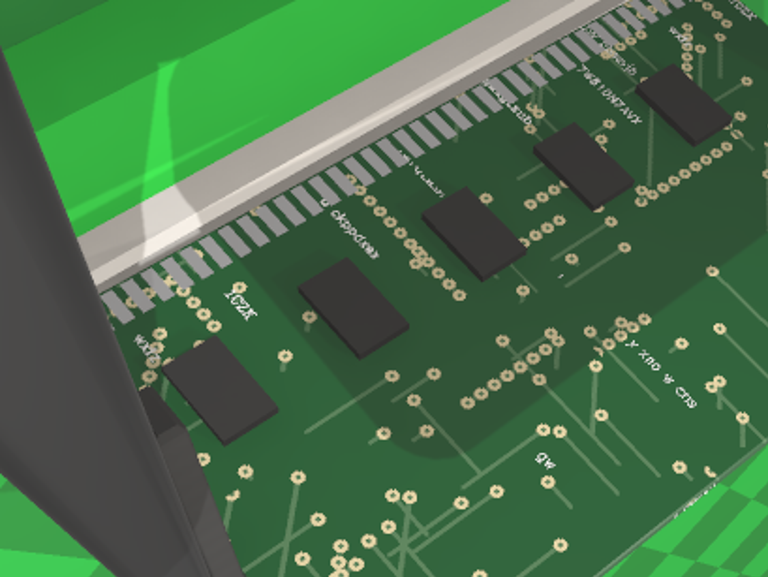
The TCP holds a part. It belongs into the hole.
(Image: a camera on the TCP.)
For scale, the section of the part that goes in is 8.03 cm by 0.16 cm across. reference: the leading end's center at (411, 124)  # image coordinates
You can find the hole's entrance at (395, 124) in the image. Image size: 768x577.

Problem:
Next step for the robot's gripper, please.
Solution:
Tilt the part's back end 3° up in the image and 7° towards the camera, pivoting on its leading end. Twist it 3° counterclockwise, as seen from its back end. Move the part 1 mm down in the image and 1 mm away from the camera. Then guide it straight in.
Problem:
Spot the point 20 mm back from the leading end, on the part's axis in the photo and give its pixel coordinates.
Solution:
(543, 259)
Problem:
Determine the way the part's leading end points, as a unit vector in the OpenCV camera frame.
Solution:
[-0.67, -0.70, 0.25]
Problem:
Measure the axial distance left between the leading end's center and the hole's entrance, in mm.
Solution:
3
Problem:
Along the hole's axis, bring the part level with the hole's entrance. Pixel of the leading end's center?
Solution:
(396, 110)
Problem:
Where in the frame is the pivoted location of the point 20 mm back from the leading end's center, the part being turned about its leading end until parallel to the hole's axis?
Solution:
(541, 244)
